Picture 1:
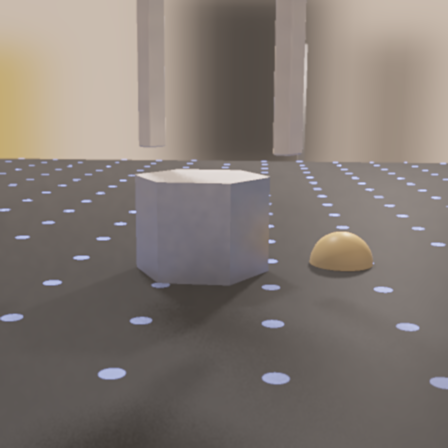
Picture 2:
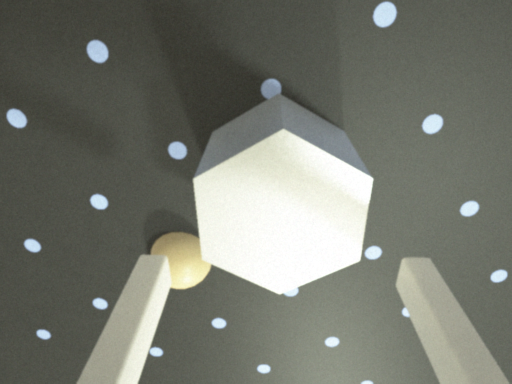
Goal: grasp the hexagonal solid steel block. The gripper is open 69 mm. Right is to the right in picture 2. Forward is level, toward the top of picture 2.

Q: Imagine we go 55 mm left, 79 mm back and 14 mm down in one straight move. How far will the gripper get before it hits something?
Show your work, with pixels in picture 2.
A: Path of the gripper's tip: (282, 270) to (153, 383)
Height above the table: 54 mm to 40 mm
Nothing is in the way.
Answer: All the way
